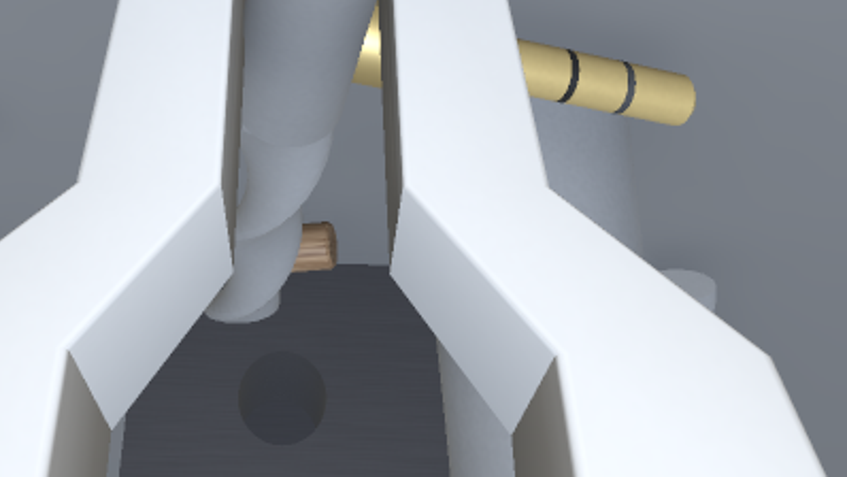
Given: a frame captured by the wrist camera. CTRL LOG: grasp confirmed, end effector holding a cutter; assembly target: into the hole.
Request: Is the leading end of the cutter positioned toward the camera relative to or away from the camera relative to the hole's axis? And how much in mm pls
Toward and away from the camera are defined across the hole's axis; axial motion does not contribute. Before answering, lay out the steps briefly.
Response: Leading end at (241, 305), hole at (282, 397)
Gap along the axis ≈ 22.7 mm
Pushed straight in, it lands at (242, 353)
Its miss has a component of 42.5 px away from the camera
Scale that way ≈ 6.5 px/mm
Offset = 42.5 / 6.5 = 6.5 mm
Answer: away, 6.5 mm

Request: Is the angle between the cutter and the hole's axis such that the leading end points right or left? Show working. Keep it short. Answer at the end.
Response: Leading end at (241, 305)
50 mm back along its center line: (275, 154)
If it were straight, that would be at (238, 147)
The difference has a component of 37.2 px right
At about 8.98 px/mm, that's 37.2 / 8.98 = 4.1 mm
Its back end leans asin(4.1 / 50) = 5° that way, so its leading end points left
Answer: left

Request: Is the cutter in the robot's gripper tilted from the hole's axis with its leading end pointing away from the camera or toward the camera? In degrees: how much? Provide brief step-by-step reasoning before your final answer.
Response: Leading end at (241, 305)
50 mm back along its center line: (275, 154)
If it were straight, that would be at (238, 147)
The difference has a component of 4.9 px toward the camera
At about 8.24 px/mm, that's 4.9 / 8.24 = 0.6 mm
Its back end leans asin(0.6 / 50) = 1° that way, so its leading end points away from the camera
Answer: away, 1°
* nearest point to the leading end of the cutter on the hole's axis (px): (285, 352)
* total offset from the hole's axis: 9.3 mm
